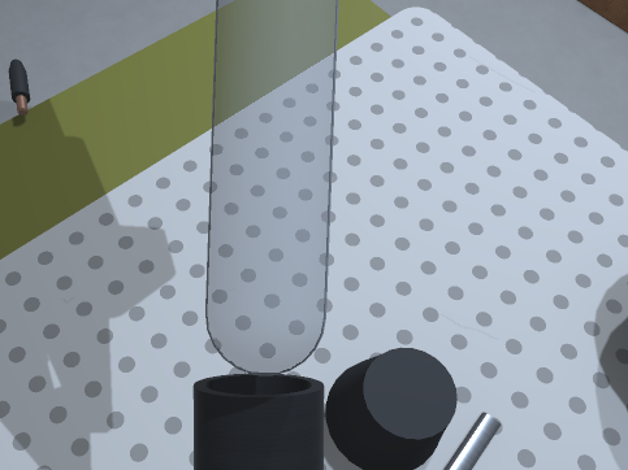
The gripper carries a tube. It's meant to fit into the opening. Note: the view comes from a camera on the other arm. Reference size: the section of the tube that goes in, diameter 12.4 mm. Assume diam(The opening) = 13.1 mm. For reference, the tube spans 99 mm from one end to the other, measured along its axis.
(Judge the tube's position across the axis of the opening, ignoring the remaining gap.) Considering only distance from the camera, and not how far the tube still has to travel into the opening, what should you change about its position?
Move it farther from the camera

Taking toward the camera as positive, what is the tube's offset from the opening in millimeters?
9 mm

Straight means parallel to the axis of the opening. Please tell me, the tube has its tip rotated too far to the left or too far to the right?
Too far to the left.

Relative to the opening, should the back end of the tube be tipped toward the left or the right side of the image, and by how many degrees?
Toward the left side, 2.1 degrees

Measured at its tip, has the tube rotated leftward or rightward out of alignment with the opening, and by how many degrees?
Leftward, 2.1°
